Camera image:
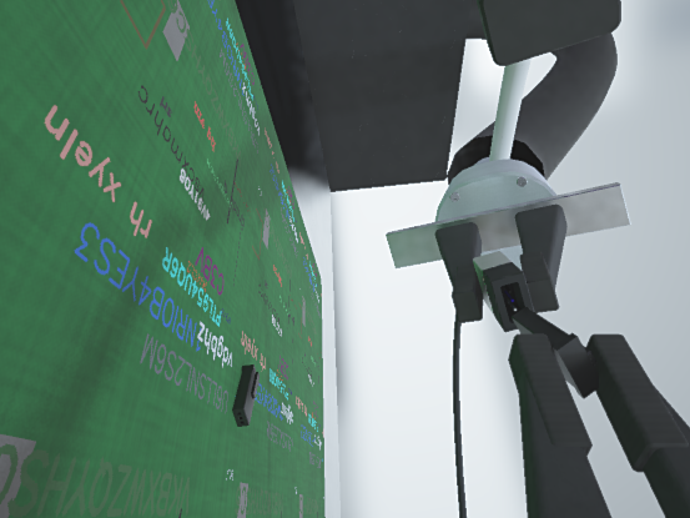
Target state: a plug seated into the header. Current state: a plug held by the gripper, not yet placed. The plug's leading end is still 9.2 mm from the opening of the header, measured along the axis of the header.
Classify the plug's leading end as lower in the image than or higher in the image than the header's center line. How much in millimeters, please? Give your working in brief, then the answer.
Tip at (528, 328), header at (514, 302)
Gap along the axis ≈ 9.2 mm
Pushed straight in, it lands at (517, 314)
Its miss has a component of 11.8 px down in the image
Scale that way ≈ 3.17 px/mm
Offset = 11.8 / 3.17 = 3.7 mm
Final answer: Lower, 3.7 mm

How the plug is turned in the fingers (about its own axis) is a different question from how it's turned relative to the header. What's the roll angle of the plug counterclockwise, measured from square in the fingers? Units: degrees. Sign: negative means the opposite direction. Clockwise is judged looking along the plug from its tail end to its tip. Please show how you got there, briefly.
Across its tip, its midline runs from (520, 333) to (535, 323)
Square in the fingers, that would run from (519, 329) to (537, 327)
So it's rolled about 30° counterclockwise
Final answer: 30

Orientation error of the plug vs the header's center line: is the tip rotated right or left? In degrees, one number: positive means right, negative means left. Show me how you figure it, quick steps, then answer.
Tip at (528, 328)
20 mm back along its center line: (573, 362)
If it were straight, that would be at (559, 368)
The difference has a component of 14.4 px right
At about 4.25 px/mm, that's 14.4 / 4.25 = 3.4 mm
Its tail end leans asin(3.4 / 20) = 10° that way, so its tip points left
Final answer: -10

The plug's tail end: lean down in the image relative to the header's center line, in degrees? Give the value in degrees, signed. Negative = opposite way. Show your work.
Tip at (528, 328)
20 mm back along its center line: (573, 362)
If it were straight, that would be at (559, 368)
The difference has a component of 5.3 px up in the image
At about 4.09 px/mm, that's 5.3 / 4.09 = 1.3 mm
Its tail end leans asin(1.3 / 20) = 4° that way, so its tip points down in the image
Final answer: -4

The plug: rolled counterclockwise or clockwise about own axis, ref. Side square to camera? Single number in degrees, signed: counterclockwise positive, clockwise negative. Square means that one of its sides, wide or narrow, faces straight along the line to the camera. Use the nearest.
-23

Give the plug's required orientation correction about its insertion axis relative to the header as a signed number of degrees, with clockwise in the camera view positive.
13°

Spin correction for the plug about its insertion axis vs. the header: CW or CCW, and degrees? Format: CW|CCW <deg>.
CW 13
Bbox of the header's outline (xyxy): [499, 281, 528, 323]
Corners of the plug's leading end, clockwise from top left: (510, 316), (526, 305), (545, 340), (530, 351)
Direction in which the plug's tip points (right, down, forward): [-0.16, 0.00, 0.99]
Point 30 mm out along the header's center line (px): (557, 354)
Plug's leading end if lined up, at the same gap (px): (525, 315)
